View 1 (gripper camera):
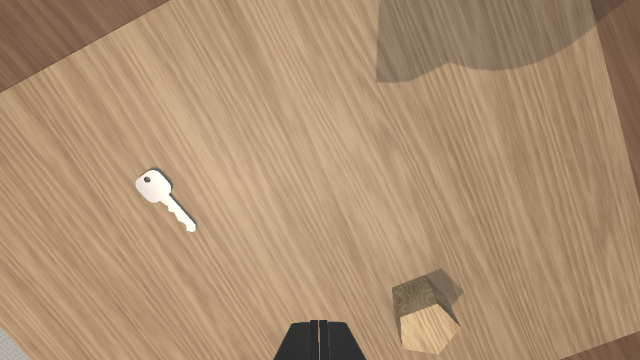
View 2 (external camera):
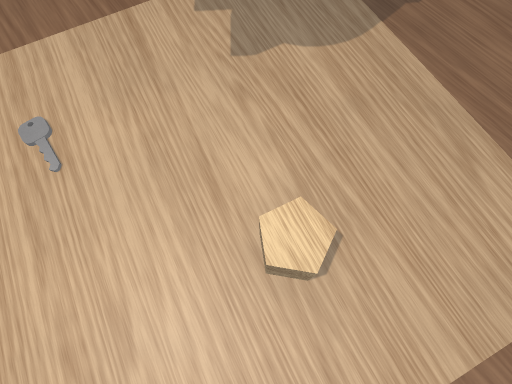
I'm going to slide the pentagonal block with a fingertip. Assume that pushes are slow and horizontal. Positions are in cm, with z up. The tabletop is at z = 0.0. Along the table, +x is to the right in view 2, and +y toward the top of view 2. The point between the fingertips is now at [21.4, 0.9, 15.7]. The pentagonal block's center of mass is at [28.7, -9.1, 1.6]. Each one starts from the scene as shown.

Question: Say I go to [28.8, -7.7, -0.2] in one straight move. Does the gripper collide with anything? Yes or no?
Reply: Yes

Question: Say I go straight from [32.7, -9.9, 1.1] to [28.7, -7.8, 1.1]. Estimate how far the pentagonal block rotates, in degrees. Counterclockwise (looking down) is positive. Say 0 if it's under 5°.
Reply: 60

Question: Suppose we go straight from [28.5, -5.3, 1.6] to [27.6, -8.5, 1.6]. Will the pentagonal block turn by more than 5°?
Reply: Yes.

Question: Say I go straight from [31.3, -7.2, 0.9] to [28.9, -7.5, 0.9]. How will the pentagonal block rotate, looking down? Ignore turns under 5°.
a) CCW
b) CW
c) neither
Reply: a

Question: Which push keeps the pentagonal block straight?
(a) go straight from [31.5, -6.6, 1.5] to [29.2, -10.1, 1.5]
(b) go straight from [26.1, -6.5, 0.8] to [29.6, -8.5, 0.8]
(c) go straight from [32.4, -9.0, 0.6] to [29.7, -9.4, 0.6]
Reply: (c)
